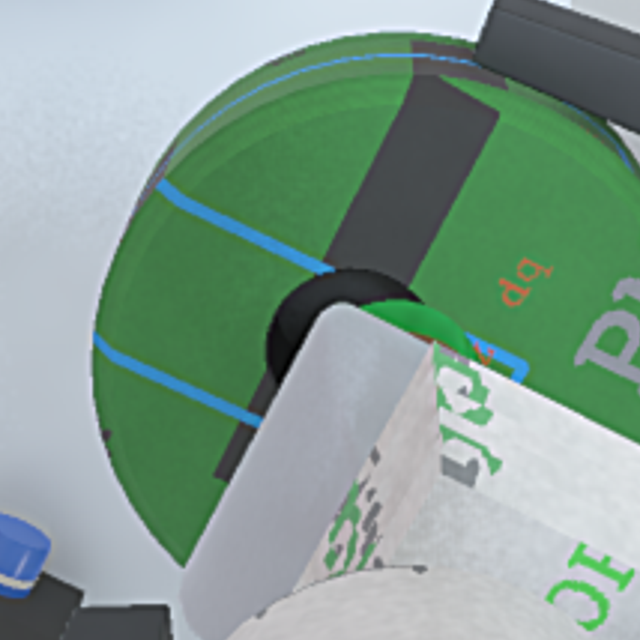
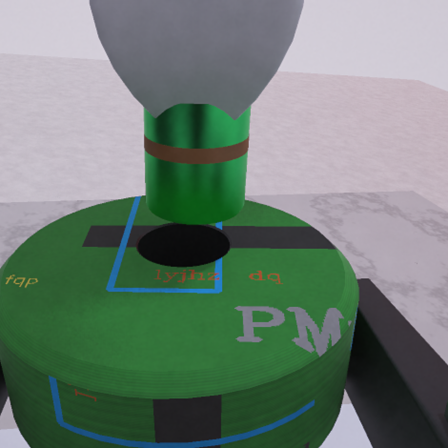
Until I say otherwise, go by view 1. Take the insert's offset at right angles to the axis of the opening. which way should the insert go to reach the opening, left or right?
left
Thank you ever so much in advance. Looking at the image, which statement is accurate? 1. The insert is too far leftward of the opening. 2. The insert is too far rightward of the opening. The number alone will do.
2
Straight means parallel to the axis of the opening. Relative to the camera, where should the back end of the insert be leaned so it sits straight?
Away from the camera
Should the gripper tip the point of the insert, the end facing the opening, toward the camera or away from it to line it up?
Toward the camera
